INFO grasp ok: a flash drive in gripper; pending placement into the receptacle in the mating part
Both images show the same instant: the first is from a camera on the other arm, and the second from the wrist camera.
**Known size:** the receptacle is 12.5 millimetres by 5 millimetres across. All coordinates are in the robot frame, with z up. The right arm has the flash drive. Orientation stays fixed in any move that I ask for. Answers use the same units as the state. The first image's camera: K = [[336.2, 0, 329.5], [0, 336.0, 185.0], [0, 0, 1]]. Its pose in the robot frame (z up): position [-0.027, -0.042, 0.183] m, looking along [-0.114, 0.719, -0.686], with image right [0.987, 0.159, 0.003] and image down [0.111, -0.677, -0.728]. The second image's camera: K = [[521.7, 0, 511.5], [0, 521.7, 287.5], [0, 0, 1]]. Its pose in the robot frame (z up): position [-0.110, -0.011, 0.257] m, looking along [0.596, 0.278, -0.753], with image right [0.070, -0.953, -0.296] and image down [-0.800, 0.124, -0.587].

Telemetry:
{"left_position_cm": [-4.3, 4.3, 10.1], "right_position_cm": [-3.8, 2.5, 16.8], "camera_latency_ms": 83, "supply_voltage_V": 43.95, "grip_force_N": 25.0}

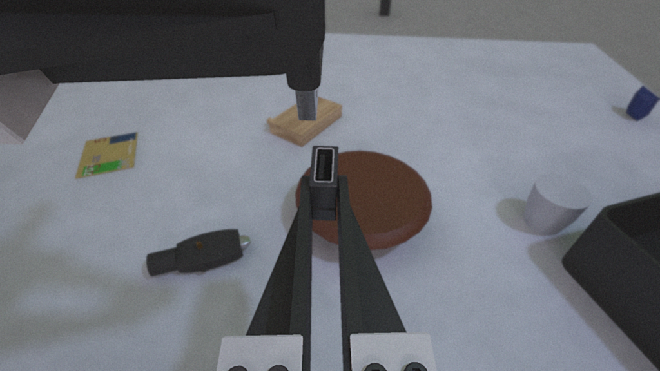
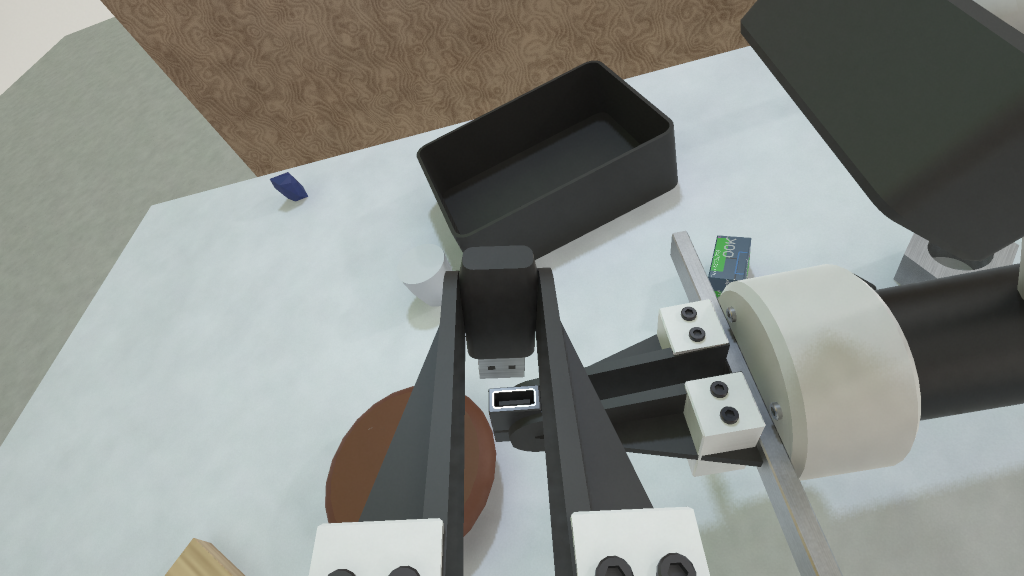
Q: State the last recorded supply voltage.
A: 43.95 V
